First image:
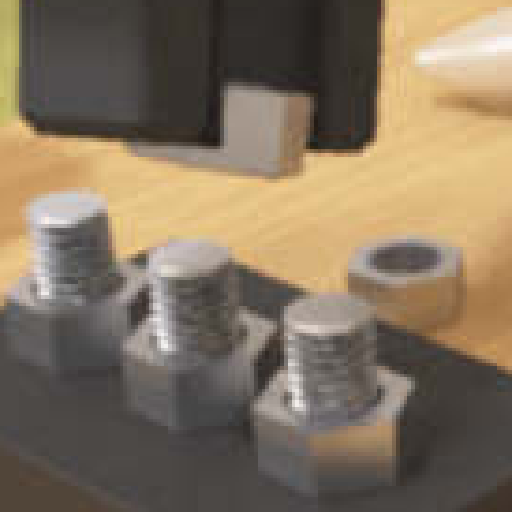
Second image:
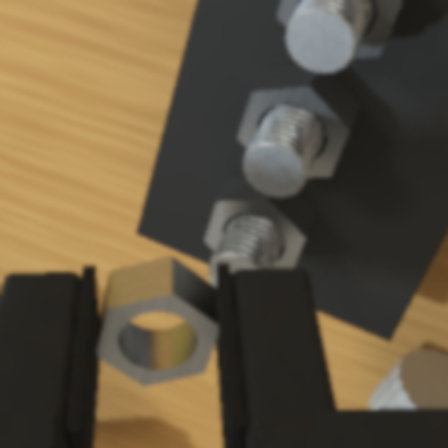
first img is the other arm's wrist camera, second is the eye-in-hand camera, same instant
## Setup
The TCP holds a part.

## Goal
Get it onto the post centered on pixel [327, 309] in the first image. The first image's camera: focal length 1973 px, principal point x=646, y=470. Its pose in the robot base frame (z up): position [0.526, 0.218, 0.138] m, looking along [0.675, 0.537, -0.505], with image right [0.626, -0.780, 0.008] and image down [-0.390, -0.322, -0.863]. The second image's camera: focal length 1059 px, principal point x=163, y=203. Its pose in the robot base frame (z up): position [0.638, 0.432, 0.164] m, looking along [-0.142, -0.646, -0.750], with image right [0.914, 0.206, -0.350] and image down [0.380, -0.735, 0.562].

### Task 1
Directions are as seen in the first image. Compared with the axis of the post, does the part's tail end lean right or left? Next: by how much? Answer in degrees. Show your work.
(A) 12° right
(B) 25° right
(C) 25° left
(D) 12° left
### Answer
Leading end at x=215, y=165
10 mm back along its center line: x=229, y=44
If it were straight, that would be at x=202, y=48
The difference has a component of 26.7 px right
At about 12.56 px/mm, that's 26.7 / 12.56 = 2.1 mm
Its tail end leans asin(2.1 / 10) = 12° that way, so its leading end points left
Answer: A
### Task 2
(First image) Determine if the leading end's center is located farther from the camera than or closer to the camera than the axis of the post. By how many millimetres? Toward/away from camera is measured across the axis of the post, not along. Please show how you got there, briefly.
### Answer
The first image: leading end at x=215, y=165, post at x=327, y=309
The second image: leading end at x=157, y=301, post at x=235, y=278
Let g be the gap along the axis, d the offset away from the first image's camera, and s the offset to the right in the first image
s ≈ -8.2 mm
In the first image it looks 12.5 mm out along the axis: 0.9 g + 0.43 d + 0.01 s = 12.5
In the second image it looks 6.5 mm out along the axis: 0.68 g - 0.6 d + 0.42 s = 6.5
Solving: g = 14.2 mm, d = -0.5 mm
Answer: closer, 0.5 mm
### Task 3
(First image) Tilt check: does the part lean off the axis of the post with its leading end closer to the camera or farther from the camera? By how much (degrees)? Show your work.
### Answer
If it were straight, the part would be seen about 69° from end-on
It's seen about 86° from end-on
Its tail end leans 86 - 69 = 17° farther from the camera, so its leading end points closer to the camera
Answer: closer, 17°
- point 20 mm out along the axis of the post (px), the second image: x=183, y=384
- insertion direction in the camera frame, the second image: [0.35, -0.56, 0.75]
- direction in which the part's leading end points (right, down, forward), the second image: [-0.01, -0.60, 0.80]
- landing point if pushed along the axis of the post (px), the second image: x=196, y=231
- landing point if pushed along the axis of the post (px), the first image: x=232, y=319
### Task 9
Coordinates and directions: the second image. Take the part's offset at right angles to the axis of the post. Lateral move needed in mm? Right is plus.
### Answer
7.2 mm
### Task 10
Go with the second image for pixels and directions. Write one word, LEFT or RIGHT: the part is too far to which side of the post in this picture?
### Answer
LEFT
